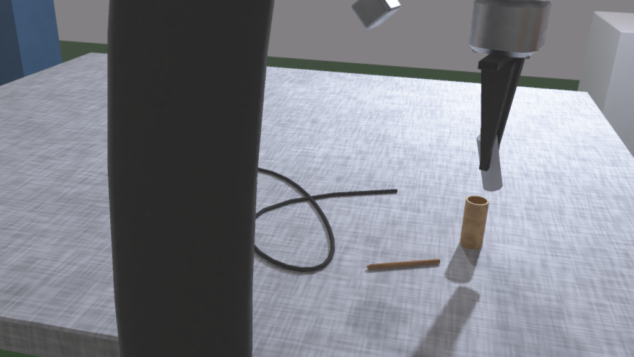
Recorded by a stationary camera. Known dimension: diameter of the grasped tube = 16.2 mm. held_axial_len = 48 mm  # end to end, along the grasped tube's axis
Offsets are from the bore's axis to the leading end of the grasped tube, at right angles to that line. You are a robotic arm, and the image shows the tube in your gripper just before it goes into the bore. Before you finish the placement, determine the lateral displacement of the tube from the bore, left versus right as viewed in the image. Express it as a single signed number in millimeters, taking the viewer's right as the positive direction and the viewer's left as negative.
+10.6 mm
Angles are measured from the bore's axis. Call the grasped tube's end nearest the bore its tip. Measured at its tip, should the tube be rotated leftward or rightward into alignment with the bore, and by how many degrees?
Leftward, 13°
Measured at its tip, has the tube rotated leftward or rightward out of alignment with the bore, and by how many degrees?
Rightward, 13°
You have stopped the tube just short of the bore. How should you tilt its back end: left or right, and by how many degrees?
Right, 13°
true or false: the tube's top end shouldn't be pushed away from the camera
false
